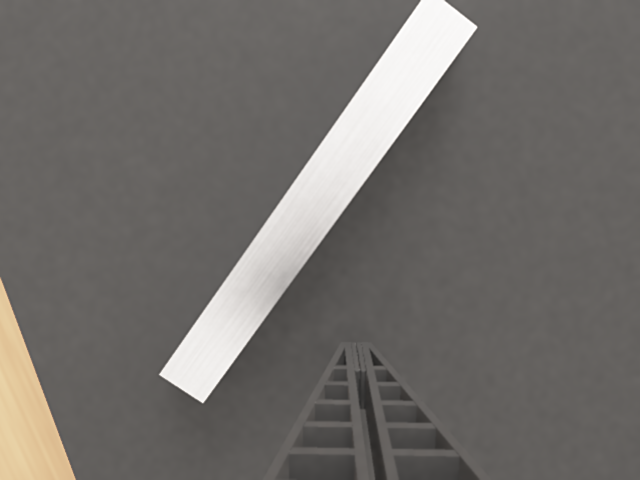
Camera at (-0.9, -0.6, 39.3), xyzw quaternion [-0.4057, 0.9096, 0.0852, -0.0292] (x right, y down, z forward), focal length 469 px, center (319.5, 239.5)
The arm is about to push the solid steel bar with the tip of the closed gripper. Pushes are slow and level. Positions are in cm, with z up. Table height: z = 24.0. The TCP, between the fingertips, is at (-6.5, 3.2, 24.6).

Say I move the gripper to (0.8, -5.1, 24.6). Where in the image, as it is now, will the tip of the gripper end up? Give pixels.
(403, 7)

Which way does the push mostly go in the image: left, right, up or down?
up

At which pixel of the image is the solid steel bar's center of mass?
(307, 210)

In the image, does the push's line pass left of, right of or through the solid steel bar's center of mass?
Right of it

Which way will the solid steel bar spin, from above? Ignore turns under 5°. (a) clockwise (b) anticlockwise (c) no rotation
b
